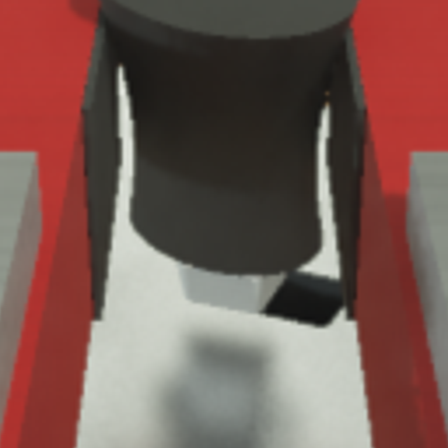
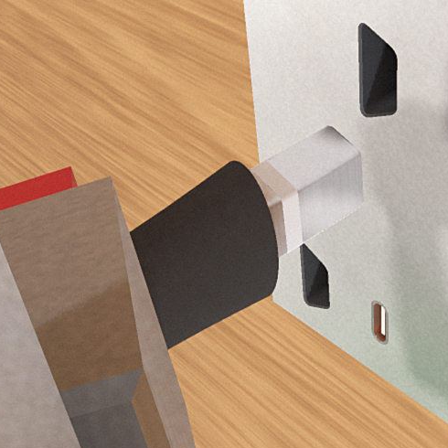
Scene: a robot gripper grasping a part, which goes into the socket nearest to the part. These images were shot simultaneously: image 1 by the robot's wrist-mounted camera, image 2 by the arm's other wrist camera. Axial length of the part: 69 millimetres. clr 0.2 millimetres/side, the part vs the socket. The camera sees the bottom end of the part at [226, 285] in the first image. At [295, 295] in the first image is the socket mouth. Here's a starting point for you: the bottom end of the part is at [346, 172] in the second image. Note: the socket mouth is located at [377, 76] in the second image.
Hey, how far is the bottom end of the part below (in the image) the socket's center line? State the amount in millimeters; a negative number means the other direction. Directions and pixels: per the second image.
9.8
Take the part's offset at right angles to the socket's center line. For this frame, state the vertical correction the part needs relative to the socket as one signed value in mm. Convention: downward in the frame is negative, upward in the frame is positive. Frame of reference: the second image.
+9.8 mm
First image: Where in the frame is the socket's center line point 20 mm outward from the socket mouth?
[302, 229]
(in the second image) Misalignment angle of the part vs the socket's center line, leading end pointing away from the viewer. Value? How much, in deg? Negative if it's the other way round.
2
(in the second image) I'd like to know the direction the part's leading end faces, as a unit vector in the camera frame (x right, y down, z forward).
[0.82, -0.47, 0.32]
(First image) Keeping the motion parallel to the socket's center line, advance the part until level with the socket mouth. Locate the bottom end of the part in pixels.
[226, 321]
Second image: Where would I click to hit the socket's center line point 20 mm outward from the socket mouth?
[270, 134]
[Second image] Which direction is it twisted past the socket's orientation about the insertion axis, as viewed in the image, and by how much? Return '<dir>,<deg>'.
counterclockwise,2
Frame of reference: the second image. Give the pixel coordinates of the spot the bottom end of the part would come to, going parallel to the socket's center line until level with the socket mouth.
[406, 137]
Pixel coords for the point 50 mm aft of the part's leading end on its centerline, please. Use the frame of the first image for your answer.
[223, 89]
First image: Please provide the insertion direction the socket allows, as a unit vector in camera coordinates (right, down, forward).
[0.00, 0.60, 0.80]
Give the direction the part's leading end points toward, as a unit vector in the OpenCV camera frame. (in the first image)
[0.01, 0.57, 0.82]
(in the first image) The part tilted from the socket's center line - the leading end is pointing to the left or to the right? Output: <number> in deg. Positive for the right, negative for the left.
0
